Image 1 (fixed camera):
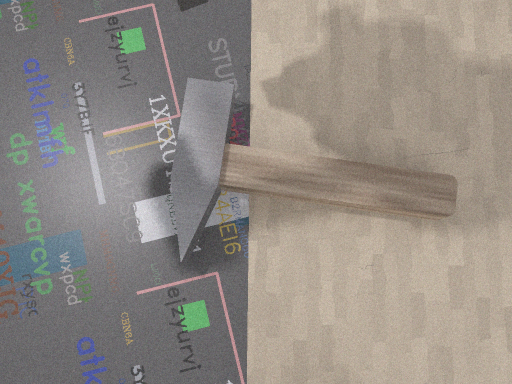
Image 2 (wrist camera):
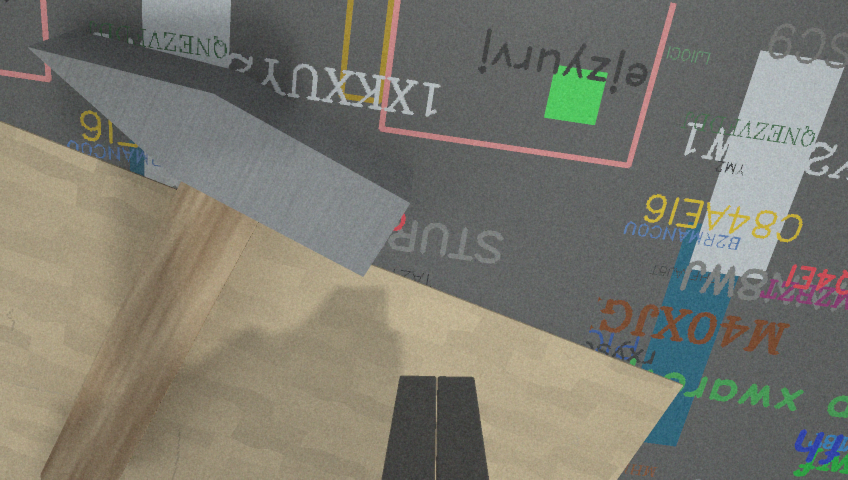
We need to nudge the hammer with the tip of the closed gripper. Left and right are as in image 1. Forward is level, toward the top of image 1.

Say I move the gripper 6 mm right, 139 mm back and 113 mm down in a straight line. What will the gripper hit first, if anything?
The hammer
